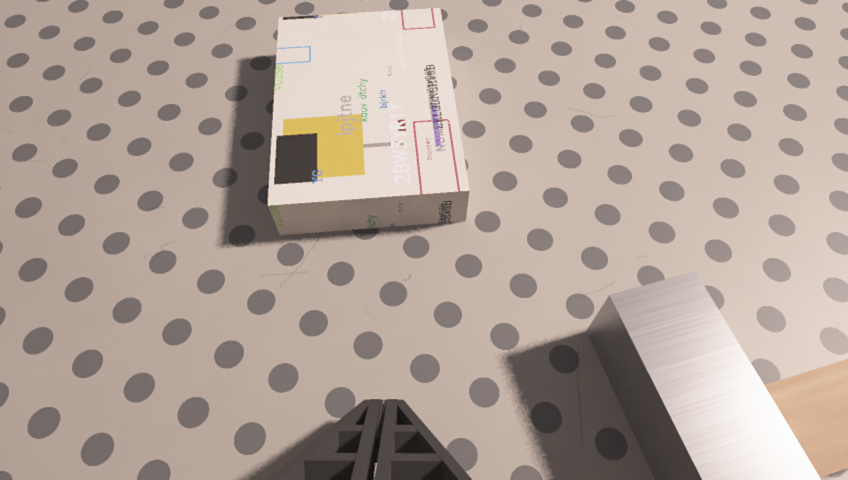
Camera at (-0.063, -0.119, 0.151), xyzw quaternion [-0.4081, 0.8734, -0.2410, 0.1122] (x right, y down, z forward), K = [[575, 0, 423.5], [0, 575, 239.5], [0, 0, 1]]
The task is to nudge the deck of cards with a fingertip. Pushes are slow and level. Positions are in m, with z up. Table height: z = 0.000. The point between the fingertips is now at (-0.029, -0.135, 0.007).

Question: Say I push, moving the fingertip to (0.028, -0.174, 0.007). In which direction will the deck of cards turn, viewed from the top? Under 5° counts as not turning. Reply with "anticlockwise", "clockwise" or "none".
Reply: none

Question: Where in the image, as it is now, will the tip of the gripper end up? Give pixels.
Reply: (372, 186)
